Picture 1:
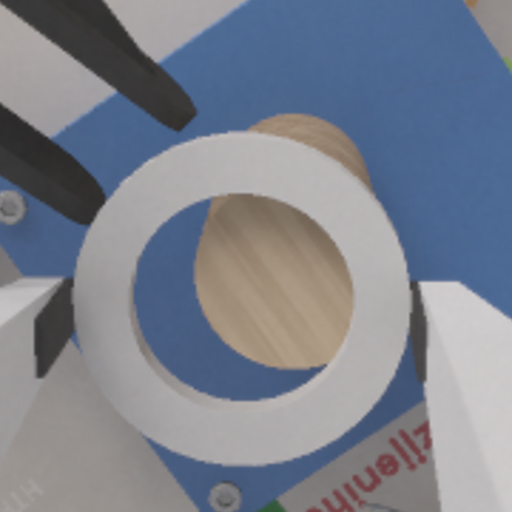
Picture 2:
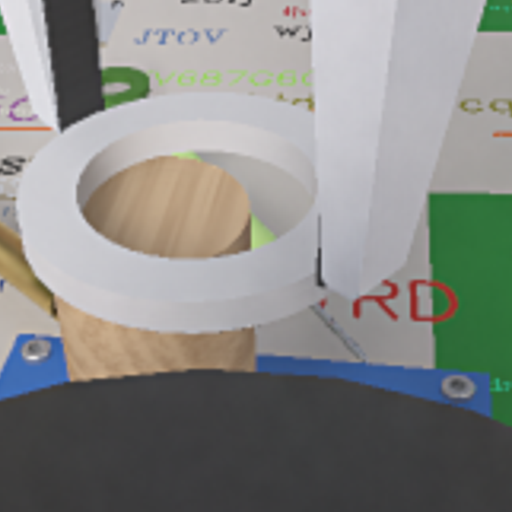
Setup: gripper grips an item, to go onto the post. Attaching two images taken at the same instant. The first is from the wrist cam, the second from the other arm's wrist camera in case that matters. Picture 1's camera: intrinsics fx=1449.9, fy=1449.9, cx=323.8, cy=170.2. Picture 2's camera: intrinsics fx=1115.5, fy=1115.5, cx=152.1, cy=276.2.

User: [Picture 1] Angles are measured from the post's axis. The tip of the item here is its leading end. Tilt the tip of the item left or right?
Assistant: Left
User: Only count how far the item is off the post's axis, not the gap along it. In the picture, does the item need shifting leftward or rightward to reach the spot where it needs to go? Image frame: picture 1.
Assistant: It needs shifting rightward.
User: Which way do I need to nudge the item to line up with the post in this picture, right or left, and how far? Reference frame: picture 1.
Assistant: Right, 6.4 mm
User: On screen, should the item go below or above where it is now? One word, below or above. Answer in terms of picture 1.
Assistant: above
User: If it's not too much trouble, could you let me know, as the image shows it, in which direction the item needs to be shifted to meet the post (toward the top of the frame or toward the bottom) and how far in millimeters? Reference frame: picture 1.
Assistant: Toward the top of the frame, 2.7 mm
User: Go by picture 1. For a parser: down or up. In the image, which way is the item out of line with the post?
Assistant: down
